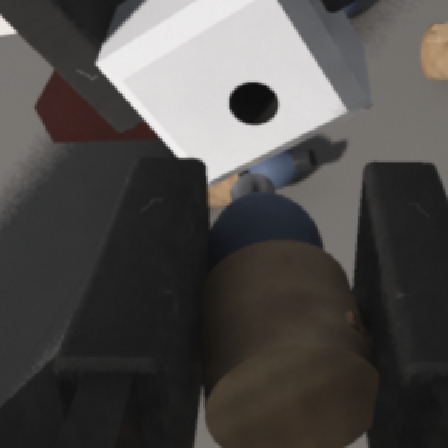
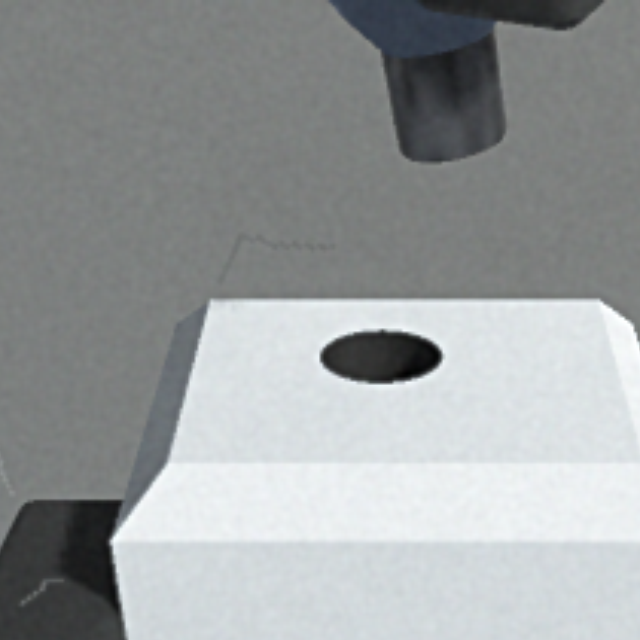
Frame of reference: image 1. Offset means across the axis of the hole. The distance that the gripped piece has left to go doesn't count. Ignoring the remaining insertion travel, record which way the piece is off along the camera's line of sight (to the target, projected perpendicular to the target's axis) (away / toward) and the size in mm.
Away, 7 mm
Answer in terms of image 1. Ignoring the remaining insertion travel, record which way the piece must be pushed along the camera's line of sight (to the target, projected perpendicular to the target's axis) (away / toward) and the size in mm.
Toward, 7 mm
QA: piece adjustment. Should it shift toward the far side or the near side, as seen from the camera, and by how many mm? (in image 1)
Near side, 7 mm
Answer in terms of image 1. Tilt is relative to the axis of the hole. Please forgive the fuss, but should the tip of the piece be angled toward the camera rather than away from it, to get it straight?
Yes
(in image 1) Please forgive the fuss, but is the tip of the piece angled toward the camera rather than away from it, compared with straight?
No
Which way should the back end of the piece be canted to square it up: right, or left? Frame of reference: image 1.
It should be canted left.
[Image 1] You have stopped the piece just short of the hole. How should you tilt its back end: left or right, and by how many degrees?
Left, 8°
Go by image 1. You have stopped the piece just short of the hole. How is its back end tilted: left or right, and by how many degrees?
Right, 8°
